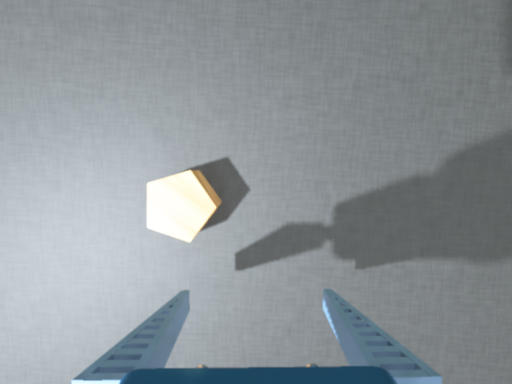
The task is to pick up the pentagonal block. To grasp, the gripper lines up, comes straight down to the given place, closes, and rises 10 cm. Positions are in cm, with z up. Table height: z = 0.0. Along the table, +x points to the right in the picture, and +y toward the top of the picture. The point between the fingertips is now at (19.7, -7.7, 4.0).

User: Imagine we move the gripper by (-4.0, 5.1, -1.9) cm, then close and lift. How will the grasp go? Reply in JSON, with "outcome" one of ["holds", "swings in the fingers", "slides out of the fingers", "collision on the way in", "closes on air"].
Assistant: {"outcome": "holds"}

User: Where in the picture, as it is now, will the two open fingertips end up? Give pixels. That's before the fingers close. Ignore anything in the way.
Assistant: (131, 209) and (253, 207)
